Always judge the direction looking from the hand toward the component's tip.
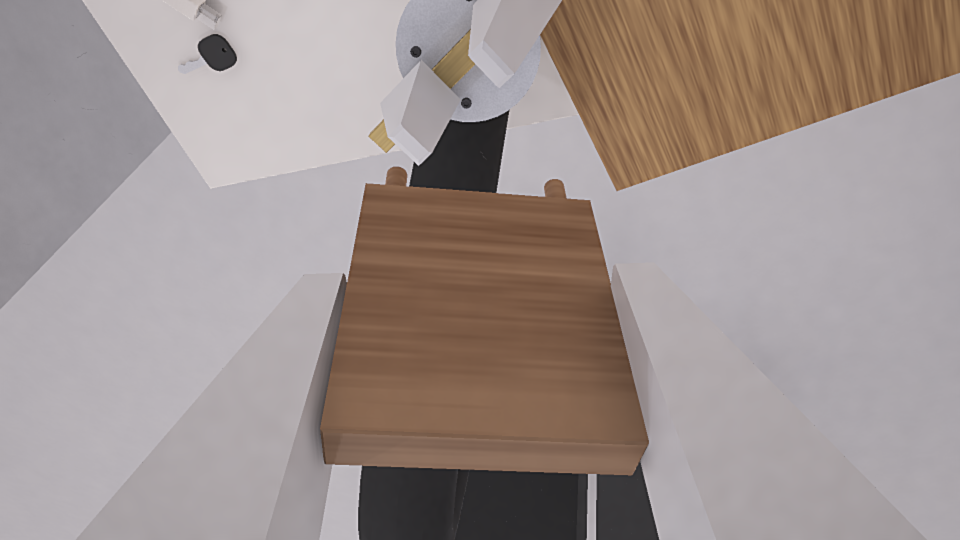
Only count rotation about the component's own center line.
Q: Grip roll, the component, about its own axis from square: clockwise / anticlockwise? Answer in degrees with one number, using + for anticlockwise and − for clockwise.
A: -8
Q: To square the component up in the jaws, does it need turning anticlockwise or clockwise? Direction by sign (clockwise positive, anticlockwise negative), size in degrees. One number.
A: -8
